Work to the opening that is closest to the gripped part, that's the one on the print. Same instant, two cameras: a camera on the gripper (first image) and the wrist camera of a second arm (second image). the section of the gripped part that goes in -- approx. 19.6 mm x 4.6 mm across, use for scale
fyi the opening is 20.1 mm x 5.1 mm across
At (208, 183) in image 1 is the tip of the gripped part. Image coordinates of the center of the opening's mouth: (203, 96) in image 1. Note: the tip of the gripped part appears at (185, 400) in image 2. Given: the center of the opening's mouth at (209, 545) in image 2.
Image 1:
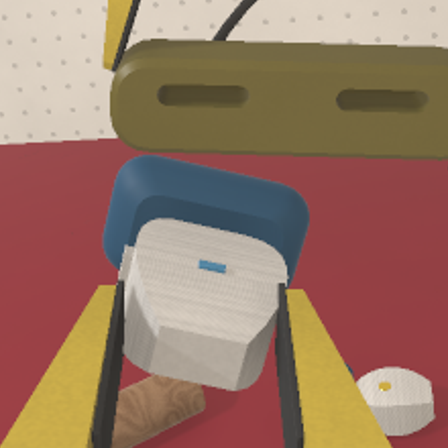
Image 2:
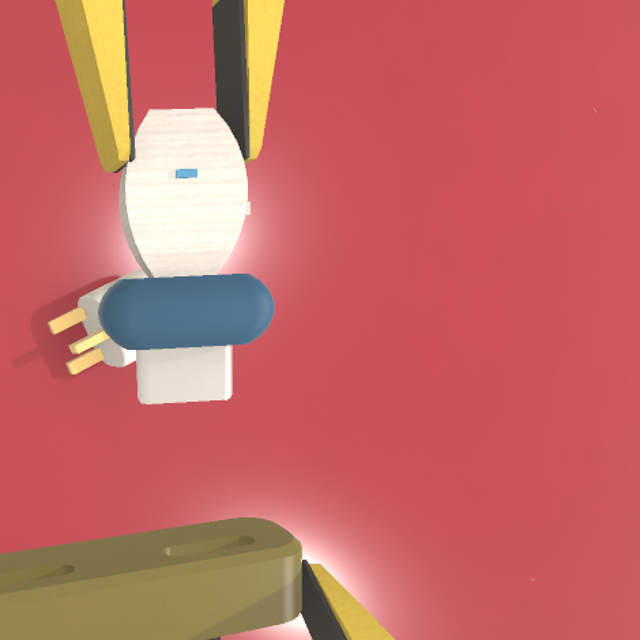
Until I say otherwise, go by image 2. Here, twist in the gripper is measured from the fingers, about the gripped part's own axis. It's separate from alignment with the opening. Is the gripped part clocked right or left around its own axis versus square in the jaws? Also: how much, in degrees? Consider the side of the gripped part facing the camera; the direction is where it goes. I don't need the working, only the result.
Left, 12.0°
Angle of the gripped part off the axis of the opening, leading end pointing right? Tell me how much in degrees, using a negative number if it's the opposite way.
0.0
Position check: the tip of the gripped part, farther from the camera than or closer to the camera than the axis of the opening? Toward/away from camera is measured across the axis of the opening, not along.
Farther
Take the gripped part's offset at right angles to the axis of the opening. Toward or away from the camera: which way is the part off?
Away from the camera
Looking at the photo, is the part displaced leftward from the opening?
Yes
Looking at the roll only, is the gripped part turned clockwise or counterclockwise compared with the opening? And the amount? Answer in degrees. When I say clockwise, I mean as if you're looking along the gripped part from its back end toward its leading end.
Clockwise, 12.0°
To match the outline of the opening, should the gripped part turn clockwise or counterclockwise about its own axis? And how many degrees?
Counterclockwise, 12.0°
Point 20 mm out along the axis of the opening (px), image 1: (200, 130)
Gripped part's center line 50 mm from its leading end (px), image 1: (199, 336)
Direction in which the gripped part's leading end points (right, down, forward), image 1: [0.02, -0.31, 0.95]
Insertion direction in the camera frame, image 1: [0.02, -0.31, 0.95]
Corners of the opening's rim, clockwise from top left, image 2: (160, 548), (247, 534), (259, 542), (169, 557)
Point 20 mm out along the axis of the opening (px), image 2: (208, 451)
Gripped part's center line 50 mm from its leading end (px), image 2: (178, 143)
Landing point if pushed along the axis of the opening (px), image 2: (188, 535)
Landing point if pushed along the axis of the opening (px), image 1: (211, 125)
